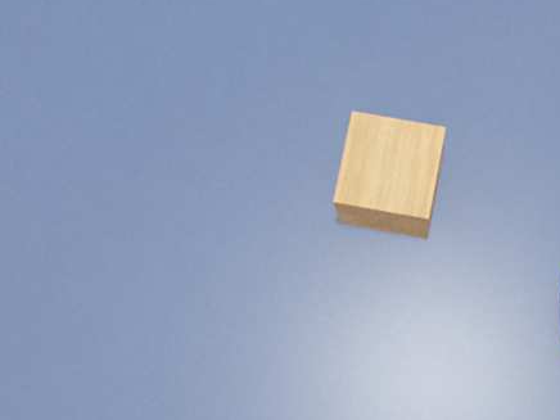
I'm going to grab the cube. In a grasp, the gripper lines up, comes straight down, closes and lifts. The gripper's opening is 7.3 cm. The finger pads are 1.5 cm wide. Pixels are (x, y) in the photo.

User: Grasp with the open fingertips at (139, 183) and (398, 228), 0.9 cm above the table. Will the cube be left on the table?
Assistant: Yes.
